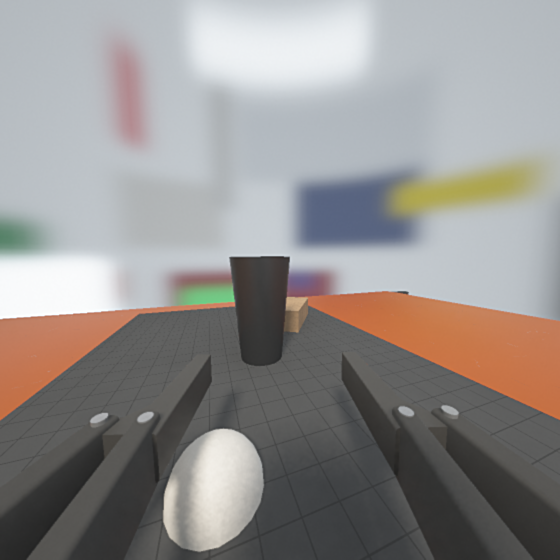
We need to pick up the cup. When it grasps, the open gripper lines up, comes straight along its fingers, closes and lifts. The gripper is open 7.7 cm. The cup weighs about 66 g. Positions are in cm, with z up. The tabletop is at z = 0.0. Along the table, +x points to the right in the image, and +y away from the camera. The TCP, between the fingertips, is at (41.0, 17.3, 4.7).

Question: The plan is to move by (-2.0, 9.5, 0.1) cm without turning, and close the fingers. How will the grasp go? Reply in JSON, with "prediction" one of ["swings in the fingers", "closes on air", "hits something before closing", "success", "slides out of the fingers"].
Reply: {"prediction": "slides out of the fingers"}
